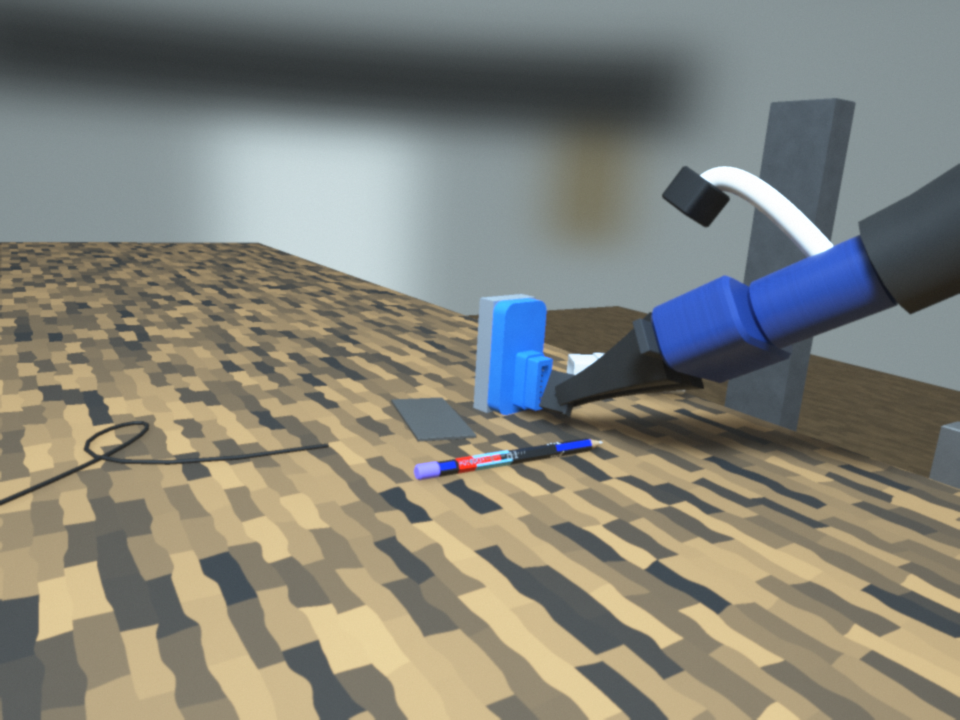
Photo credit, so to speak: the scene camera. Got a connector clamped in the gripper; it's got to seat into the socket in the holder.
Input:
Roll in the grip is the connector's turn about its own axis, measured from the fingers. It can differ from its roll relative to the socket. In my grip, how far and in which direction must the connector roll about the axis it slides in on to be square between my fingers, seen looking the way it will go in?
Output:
13° counterclockwise

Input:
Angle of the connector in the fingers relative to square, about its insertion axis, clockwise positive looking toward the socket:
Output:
+13°

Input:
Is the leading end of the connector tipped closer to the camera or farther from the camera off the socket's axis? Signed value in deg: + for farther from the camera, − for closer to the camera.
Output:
-6

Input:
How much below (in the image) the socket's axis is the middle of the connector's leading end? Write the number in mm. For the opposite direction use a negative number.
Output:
2.3

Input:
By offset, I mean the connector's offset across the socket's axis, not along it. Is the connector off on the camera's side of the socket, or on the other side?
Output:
the camera's side

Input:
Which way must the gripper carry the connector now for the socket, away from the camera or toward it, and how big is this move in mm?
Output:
Away from the camera, 3.6 mm.

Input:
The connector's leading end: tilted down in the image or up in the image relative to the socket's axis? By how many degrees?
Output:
4° down

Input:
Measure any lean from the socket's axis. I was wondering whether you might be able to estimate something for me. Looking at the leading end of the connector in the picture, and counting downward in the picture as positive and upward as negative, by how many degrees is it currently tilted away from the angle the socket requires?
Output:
+4°

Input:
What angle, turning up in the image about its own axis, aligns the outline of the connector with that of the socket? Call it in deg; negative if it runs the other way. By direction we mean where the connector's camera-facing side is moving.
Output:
-30

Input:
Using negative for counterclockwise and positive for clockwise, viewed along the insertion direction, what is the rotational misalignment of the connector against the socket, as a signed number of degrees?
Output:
+30°

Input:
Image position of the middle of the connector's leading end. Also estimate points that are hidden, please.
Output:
(547, 389)

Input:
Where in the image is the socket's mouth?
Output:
(543, 384)

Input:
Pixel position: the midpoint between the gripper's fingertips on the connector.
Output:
(563, 397)

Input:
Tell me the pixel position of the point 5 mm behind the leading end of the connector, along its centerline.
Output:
(552, 390)

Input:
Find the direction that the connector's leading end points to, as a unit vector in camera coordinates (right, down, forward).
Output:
[-0.75, -0.17, 0.63]

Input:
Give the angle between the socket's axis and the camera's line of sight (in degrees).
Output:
51

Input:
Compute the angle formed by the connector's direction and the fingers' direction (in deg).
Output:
30

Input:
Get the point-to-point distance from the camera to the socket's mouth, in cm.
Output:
52.0 cm

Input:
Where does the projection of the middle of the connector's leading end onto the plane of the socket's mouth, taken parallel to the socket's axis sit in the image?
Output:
(539, 386)

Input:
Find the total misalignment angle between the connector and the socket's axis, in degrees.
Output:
7
